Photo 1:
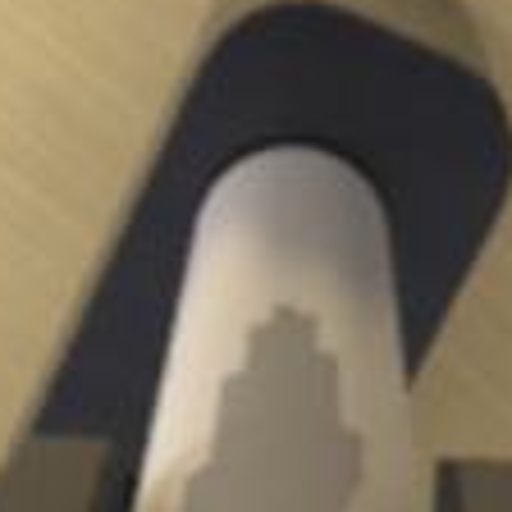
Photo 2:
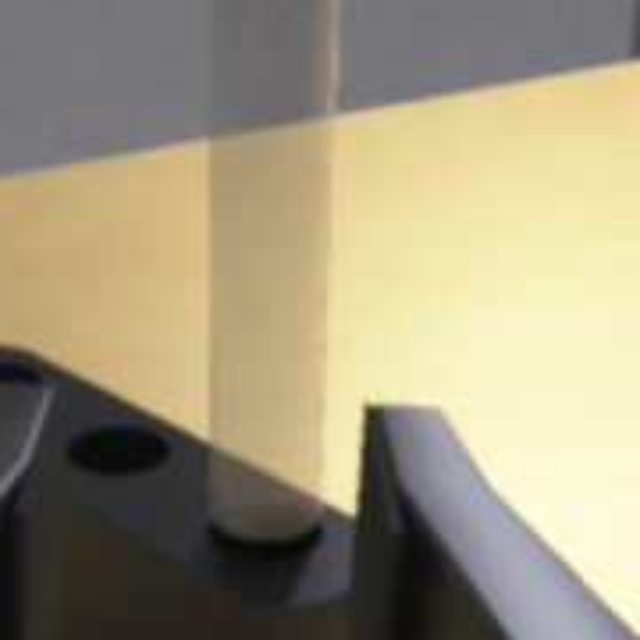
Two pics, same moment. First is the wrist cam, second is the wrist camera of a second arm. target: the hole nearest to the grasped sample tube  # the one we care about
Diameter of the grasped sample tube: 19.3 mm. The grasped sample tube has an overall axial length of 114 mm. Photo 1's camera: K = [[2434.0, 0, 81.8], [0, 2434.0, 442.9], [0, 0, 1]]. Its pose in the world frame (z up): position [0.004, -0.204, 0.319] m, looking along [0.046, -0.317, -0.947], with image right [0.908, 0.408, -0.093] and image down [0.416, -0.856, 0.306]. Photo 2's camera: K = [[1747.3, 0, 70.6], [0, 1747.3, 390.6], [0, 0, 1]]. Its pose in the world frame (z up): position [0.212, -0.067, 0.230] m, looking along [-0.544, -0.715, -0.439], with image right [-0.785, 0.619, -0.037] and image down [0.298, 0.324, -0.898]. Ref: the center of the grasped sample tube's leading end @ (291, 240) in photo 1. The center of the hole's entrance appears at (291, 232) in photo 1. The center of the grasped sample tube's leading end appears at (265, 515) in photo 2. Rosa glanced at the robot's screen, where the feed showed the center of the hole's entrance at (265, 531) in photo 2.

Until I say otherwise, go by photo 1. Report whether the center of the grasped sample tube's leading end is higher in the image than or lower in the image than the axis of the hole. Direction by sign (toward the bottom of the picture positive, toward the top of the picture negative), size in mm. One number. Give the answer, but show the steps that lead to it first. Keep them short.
Tip at (291, 240), hole at (291, 232)
Gap along the axis ≈ 3.2 mm
Pushed straight in, it lands at (292, 232)
Its miss has a component of 0.3 px toward the bottom of the picture
Scale that way ≈ 9.48 px/mm
Offset = 0.3 / 9.48 = 0.0 mm
Answer: 0.0
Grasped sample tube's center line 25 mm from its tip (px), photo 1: (288, 301)
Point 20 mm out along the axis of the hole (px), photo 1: (289, 279)
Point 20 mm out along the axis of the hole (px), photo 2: (266, 429)
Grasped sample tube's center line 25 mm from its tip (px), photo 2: (267, 386)
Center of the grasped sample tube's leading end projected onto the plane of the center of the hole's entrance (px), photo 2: (264, 531)
